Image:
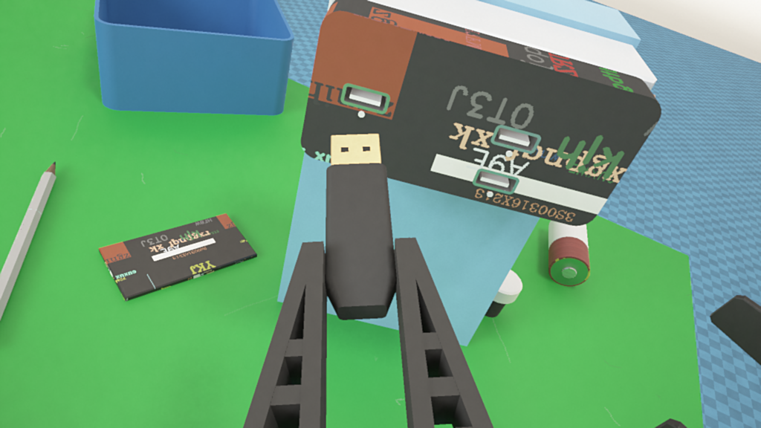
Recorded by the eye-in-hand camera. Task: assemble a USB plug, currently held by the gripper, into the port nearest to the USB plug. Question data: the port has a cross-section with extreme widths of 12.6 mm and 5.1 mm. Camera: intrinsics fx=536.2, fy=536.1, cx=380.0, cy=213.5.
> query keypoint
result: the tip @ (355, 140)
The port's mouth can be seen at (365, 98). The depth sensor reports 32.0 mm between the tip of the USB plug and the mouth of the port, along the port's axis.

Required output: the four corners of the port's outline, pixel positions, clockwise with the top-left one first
(346, 85), (387, 96), (383, 111), (343, 100)
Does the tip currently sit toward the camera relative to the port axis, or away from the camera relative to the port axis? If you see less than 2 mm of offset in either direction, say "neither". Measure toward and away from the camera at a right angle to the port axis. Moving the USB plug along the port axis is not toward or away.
toward
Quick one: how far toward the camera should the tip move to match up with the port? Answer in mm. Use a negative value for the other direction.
-4.3
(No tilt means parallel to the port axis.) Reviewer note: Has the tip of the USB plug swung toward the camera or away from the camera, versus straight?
The tip has swung 8° toward the camera.
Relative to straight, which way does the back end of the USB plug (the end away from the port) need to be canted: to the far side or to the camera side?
Camera side
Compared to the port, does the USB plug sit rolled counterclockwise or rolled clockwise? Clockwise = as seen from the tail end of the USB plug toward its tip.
counterclockwise
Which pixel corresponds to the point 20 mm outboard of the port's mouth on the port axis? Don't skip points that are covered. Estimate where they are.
(356, 131)
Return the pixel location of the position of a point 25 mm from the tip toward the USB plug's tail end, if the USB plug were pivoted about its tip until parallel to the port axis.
(339, 199)
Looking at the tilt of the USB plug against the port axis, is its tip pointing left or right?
left
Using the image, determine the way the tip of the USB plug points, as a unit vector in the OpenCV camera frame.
[-0.06, -0.75, 0.66]
